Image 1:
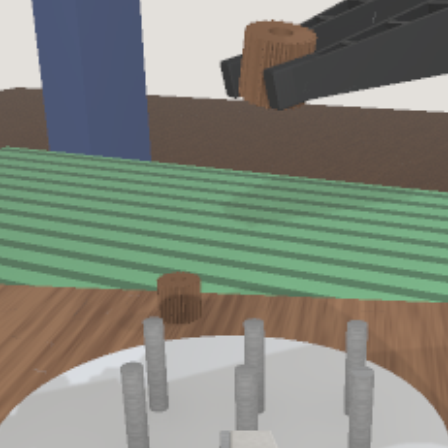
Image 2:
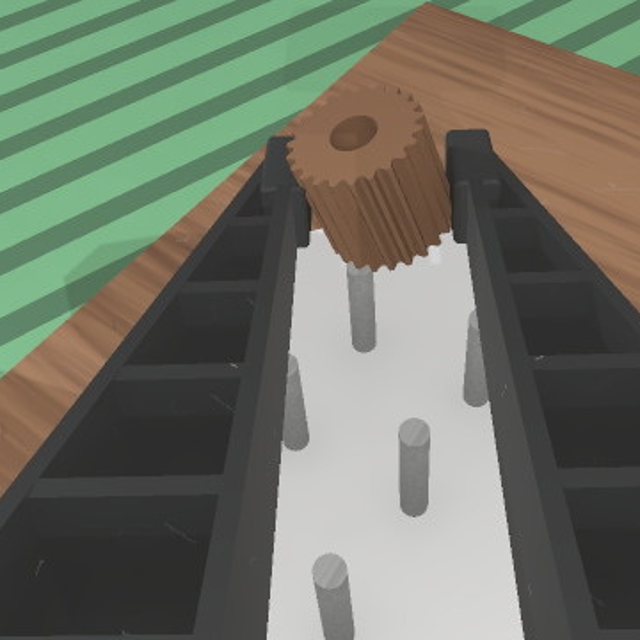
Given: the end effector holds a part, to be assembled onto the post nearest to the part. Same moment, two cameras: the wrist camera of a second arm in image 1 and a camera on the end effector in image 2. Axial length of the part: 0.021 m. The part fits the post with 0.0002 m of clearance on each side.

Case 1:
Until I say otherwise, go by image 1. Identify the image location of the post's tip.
(253, 322)
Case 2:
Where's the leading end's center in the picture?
(272, 96)
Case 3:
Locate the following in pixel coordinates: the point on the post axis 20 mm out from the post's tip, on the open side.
(253, 273)
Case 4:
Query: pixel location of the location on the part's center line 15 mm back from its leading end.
(278, 51)
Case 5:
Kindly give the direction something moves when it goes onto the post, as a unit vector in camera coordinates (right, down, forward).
[0.02, 0.91, 0.41]
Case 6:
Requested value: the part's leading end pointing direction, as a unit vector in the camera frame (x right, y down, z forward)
[-0.10, 0.78, 0.62]
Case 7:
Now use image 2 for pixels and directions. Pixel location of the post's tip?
(414, 432)
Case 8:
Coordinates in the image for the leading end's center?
(391, 219)
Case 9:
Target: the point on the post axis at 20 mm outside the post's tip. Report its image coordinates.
(414, 387)
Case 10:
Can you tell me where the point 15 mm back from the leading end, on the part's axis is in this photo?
(365, 160)
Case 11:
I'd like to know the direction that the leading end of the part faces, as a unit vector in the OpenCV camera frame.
[0.32, 0.67, 0.67]
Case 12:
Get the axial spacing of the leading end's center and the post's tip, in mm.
84
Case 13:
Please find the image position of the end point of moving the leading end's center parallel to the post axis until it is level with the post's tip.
(396, 455)
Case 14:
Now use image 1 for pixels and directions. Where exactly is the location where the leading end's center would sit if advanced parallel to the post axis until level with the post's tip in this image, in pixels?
(273, 323)
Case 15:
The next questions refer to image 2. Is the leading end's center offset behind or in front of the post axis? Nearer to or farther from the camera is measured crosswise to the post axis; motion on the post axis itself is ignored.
In front
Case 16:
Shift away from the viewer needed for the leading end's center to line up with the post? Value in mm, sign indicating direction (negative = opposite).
+6
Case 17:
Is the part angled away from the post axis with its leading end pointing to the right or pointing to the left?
Right
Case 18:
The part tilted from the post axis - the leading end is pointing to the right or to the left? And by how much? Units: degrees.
15.9 degrees right
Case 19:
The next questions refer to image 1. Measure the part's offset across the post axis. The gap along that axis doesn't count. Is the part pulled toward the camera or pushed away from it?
pulled
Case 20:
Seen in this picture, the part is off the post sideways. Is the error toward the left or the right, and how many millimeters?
Toward the right, 8 mm
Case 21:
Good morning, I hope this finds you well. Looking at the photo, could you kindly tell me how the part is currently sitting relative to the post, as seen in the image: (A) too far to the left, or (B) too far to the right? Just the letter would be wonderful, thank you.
B
